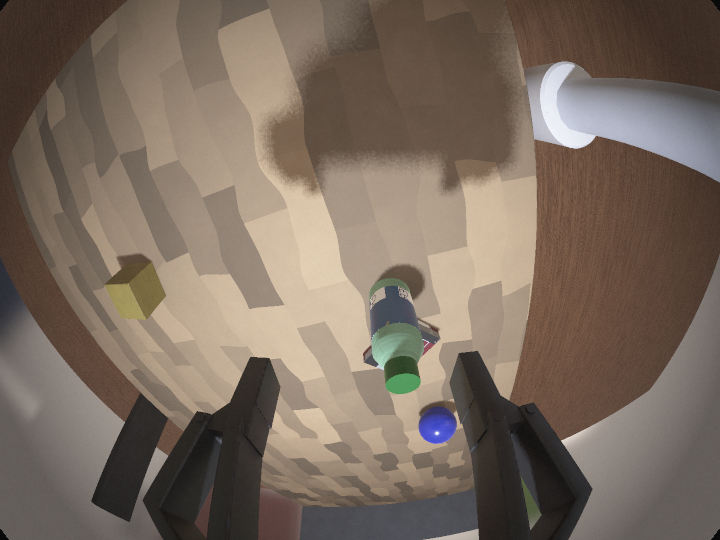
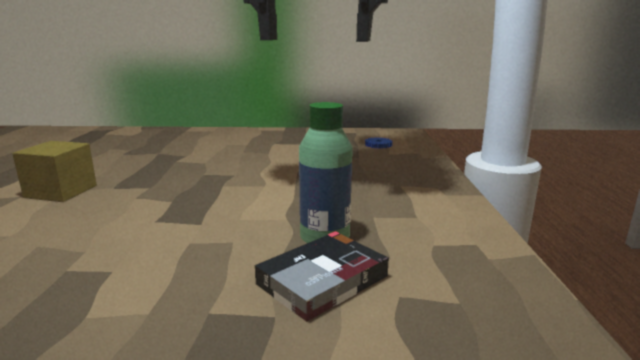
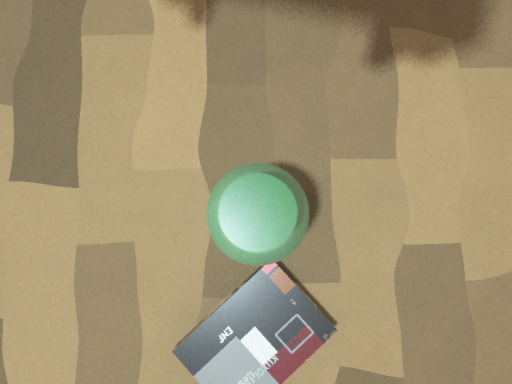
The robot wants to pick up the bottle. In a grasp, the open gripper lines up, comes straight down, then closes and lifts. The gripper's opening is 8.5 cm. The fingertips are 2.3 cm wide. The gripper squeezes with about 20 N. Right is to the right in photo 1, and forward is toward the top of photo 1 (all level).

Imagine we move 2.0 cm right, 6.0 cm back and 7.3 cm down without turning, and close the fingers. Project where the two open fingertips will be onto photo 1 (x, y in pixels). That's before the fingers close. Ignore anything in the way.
(334, 349) and (438, 345)

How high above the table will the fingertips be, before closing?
9.5 cm

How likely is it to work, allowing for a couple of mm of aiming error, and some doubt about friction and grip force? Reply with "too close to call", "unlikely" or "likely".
too close to call
